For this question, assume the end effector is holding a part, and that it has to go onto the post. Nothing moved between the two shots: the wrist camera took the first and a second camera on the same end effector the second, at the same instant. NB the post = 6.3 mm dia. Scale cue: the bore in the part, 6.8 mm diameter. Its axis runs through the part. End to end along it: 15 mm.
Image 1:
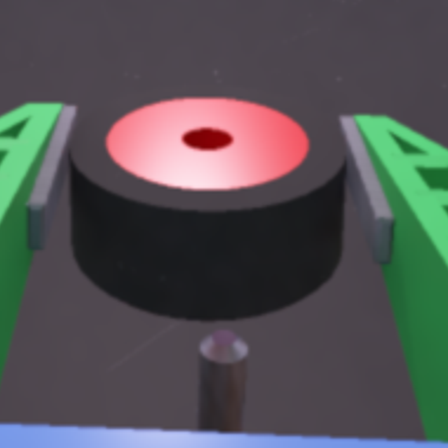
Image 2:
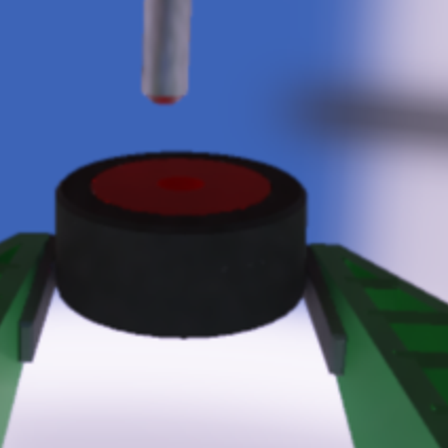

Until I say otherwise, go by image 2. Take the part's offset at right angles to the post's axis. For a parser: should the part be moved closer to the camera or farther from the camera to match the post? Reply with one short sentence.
It should be moved closer to the camera.
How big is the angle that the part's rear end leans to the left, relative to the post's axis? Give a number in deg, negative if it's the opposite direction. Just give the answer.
-2
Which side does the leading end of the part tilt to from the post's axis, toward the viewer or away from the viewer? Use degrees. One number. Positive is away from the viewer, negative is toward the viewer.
+1
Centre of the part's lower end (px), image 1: (206, 239)
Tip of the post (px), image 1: (224, 337)
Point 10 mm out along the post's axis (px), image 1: (227, 269)
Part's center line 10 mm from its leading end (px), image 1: (207, 171)
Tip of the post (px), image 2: (164, 101)
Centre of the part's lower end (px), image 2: (180, 183)
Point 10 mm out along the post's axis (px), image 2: (161, 171)
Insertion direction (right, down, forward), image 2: [0.04, -0.98, -0.19]
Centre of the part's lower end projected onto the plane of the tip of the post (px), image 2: (184, 98)
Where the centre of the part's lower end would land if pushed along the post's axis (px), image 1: (202, 324)
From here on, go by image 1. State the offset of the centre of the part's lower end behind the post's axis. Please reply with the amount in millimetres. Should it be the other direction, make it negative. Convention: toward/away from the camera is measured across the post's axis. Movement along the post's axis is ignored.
+2.5
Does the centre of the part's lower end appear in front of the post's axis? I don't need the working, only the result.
No
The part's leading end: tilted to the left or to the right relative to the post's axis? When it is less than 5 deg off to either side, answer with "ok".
ok
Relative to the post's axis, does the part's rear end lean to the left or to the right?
Left
